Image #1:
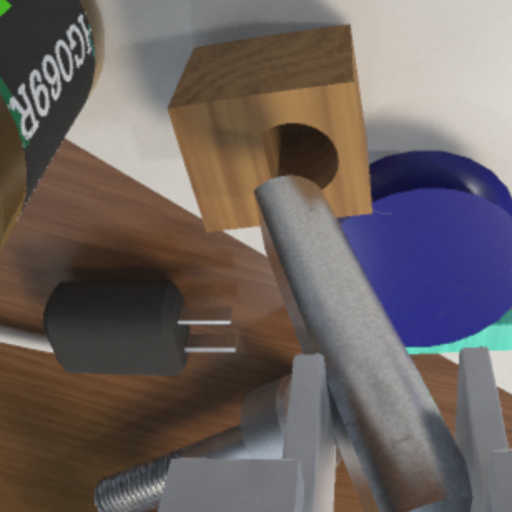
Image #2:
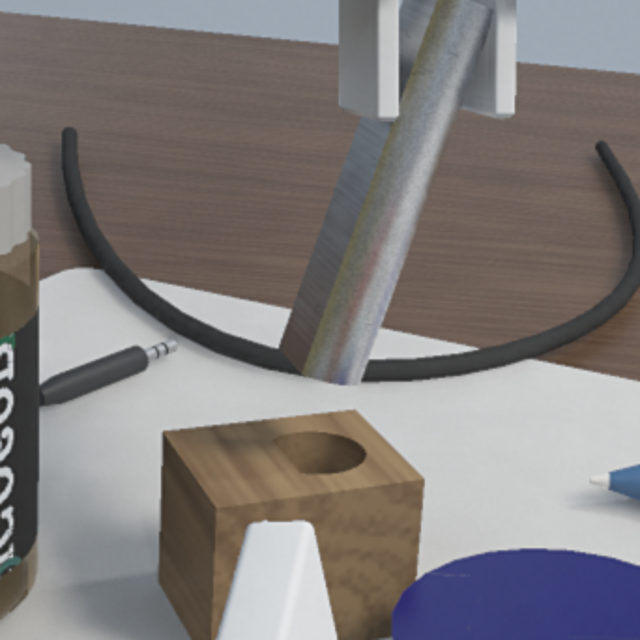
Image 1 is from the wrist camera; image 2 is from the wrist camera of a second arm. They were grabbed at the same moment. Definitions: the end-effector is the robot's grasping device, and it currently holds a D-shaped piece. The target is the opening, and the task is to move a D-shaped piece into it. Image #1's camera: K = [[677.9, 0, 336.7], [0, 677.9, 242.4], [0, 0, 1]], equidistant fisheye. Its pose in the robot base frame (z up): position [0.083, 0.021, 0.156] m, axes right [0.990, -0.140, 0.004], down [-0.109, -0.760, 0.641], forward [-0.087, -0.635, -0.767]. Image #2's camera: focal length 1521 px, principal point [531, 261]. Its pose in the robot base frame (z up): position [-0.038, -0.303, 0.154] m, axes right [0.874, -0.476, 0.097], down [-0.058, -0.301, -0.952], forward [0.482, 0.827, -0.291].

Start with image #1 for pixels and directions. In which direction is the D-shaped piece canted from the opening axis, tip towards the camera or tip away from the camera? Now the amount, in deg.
Away, 4 degrees
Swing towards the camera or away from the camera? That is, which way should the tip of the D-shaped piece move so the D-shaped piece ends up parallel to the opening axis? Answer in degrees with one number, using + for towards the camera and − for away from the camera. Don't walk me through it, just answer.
4
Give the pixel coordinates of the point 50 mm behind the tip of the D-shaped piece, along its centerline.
[367, 407]
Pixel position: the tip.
[283, 214]
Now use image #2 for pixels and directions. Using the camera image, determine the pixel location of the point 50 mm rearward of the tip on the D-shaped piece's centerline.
[407, 111]
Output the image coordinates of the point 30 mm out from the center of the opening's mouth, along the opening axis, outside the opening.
[324, 302]
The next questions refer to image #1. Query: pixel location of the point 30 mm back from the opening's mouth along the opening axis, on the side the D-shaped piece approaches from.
[286, 251]
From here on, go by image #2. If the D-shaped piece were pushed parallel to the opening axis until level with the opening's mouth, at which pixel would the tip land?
[309, 454]
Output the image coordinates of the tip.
[314, 366]
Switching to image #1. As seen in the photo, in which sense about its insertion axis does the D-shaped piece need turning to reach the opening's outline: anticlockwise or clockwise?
anticlockwise
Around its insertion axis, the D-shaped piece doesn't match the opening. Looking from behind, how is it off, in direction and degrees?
Clockwise by 3°
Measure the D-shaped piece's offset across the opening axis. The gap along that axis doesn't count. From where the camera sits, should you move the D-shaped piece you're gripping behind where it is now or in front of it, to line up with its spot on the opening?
In front
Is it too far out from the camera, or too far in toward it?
Too far out from the camera, 1 mm.
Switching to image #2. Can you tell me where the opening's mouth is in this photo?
[315, 452]
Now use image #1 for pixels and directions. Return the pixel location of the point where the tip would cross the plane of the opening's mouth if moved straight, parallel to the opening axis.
[288, 164]
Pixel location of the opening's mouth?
[294, 161]
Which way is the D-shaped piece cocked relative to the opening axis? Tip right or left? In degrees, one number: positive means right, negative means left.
-17
